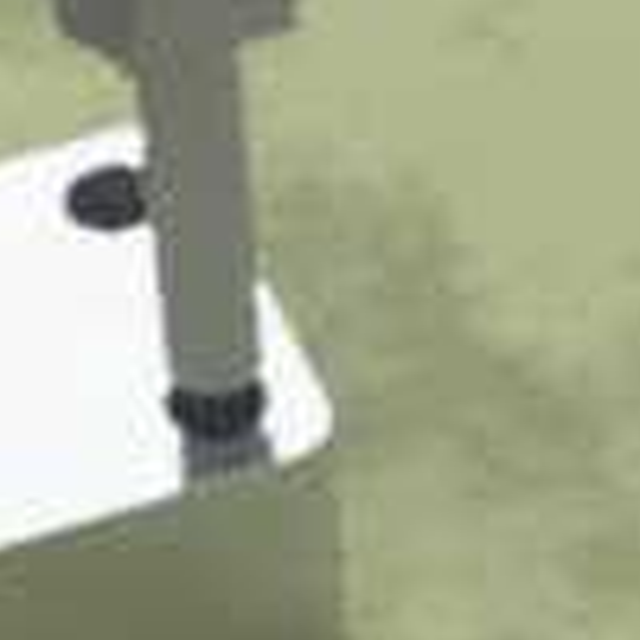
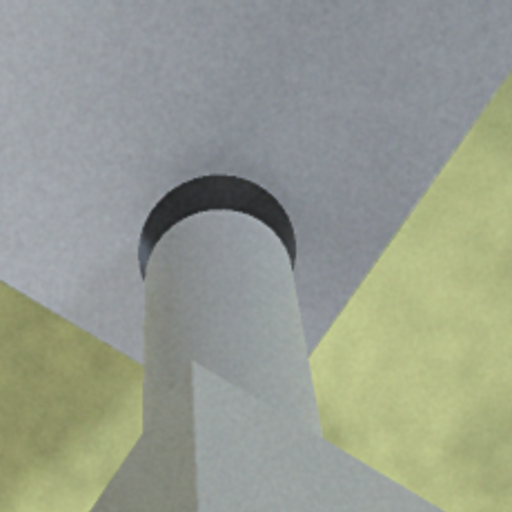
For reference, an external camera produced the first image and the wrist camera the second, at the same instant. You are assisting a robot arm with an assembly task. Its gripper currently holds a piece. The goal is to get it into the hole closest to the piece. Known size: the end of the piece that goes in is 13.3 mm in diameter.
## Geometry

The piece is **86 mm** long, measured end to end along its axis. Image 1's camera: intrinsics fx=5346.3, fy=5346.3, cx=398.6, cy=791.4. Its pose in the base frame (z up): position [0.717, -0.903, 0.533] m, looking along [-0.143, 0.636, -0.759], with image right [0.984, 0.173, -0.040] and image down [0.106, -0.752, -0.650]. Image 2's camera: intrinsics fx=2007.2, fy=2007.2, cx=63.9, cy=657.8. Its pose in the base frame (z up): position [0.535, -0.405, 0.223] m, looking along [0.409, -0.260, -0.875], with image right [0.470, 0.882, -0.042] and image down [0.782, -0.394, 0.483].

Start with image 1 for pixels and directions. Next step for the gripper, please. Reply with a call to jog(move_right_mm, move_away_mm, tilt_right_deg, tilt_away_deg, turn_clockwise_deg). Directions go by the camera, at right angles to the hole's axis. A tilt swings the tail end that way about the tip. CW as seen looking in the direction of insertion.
jog(-0.1, 0.2, 0, 0, 0)
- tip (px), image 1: (213, 358)
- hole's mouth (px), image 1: (216, 401)
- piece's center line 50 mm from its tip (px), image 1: (186, 65)
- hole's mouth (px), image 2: (217, 252)
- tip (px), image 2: (218, 282)
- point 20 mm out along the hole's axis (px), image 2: (222, 325)
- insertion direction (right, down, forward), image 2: [0.04, -0.48, 0.87]
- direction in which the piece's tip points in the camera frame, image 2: [0.04, -0.48, 0.87]
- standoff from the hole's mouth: 0.008 m
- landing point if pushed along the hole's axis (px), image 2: (216, 255)
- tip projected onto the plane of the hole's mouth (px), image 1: (217, 401)
